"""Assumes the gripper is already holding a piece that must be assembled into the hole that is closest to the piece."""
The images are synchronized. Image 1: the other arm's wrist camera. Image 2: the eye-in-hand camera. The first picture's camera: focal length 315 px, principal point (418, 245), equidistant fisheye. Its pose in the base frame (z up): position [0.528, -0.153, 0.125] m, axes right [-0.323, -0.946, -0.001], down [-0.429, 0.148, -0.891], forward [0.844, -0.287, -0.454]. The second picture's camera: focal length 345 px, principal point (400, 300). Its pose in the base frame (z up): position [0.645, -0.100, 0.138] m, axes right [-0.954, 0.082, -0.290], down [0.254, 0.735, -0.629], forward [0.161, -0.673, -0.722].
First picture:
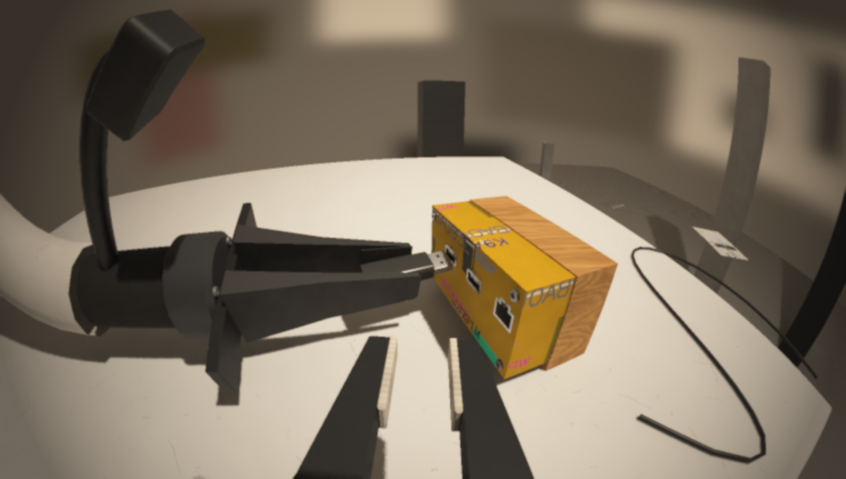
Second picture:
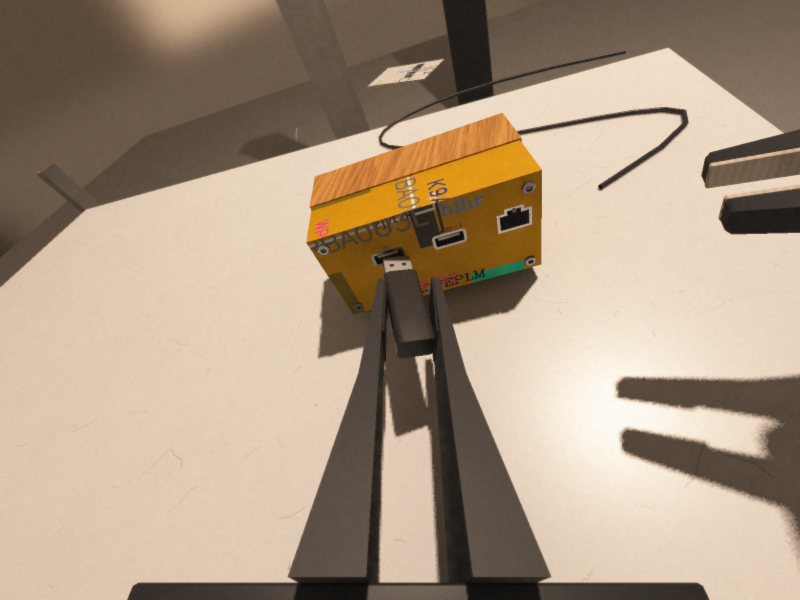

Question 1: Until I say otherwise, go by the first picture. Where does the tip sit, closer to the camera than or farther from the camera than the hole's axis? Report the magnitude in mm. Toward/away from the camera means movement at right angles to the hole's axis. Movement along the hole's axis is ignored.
2.1 mm closer
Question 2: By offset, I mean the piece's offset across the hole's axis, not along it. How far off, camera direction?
2.1 mm too close to the camera.
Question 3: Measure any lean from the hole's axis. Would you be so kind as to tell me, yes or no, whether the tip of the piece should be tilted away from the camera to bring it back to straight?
No
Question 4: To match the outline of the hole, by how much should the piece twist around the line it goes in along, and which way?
Anticlockwise, 17°.
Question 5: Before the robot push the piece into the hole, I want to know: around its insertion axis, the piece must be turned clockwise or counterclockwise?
Counterclockwise
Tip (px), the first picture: (448, 260)
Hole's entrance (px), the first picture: (450, 255)
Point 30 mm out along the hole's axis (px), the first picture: (399, 264)
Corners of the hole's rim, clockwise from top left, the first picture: (446, 246), (455, 256), (455, 264), (446, 254)
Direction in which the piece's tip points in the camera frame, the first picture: [0.92, -0.18, 0.35]
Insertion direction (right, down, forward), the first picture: [0.95, -0.15, 0.29]
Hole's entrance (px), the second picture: (388, 256)
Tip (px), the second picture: (396, 260)
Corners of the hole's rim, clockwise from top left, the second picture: (373, 256), (400, 248), (403, 257), (377, 264)
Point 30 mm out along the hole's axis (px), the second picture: (393, 306)
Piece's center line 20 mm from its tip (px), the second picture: (403, 291)
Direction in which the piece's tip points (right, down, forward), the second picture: [-0.16, -0.71, 0.68]
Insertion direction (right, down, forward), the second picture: [-0.08, -0.74, 0.67]
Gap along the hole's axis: 2.7 mm
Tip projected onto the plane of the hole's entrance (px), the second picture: (395, 256)
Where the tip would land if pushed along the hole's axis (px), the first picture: (452, 259)
